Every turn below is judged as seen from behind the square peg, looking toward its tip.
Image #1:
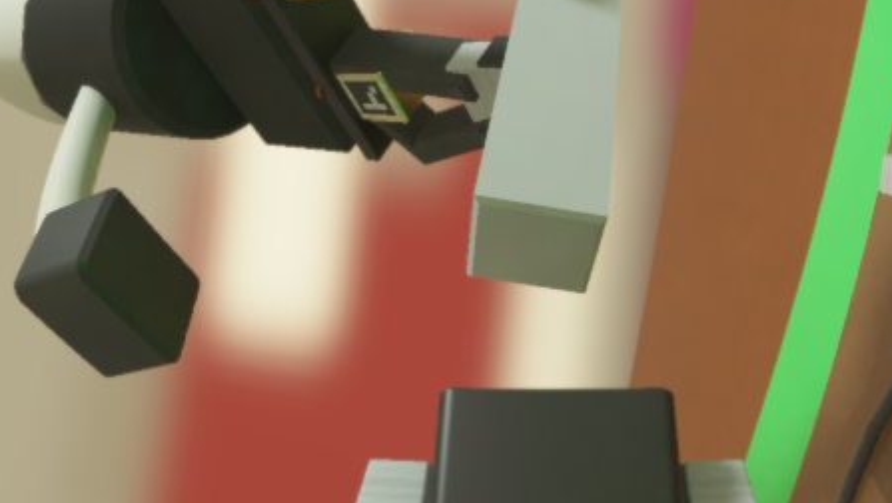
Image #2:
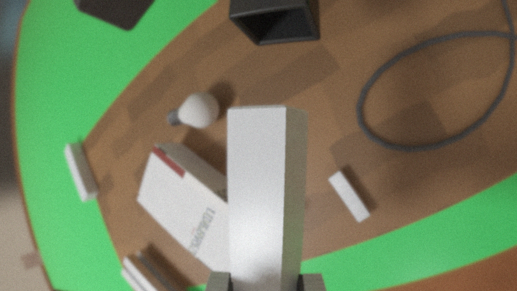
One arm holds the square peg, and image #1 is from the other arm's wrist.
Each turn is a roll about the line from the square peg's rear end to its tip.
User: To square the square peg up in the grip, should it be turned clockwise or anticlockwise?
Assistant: clockwise
